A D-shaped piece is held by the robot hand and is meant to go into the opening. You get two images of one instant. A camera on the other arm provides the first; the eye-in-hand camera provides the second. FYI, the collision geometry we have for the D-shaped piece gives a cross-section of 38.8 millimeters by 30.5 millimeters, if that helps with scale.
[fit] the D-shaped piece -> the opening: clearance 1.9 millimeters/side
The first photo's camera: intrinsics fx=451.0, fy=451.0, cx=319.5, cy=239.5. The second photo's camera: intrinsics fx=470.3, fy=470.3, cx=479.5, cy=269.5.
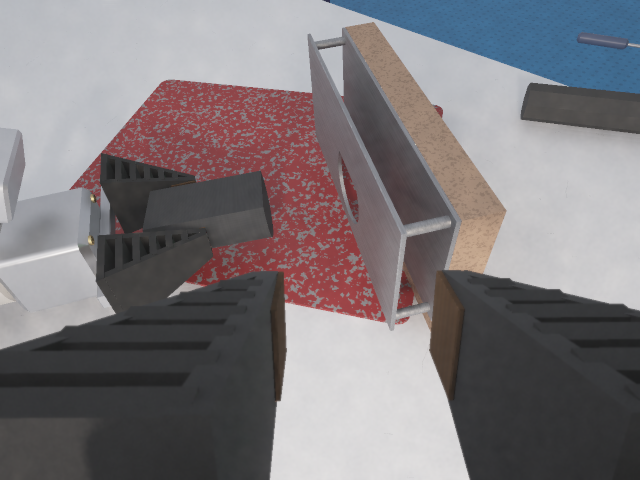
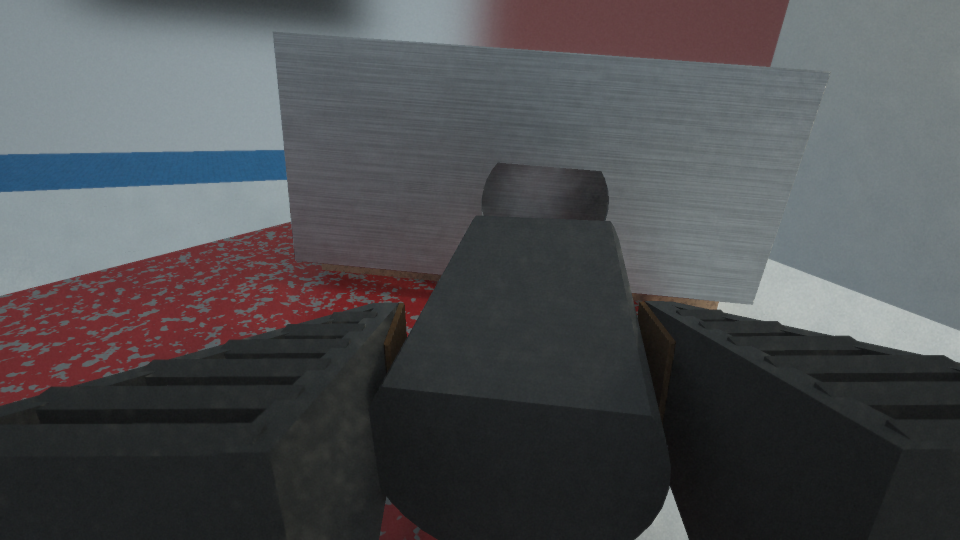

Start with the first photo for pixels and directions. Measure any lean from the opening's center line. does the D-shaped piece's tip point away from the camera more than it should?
no

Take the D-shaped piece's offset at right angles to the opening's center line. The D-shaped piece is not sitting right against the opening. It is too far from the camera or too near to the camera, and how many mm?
Too far from the camera, by 3 mm.

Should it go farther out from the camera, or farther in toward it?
Farther in toward the camera, 3 mm.

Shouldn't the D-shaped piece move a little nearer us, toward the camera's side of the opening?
Yes

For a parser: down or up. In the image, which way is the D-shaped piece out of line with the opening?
up

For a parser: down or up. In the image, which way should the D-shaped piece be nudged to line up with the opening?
down

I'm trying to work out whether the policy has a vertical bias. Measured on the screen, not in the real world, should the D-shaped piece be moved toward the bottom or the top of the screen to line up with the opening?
Bottom
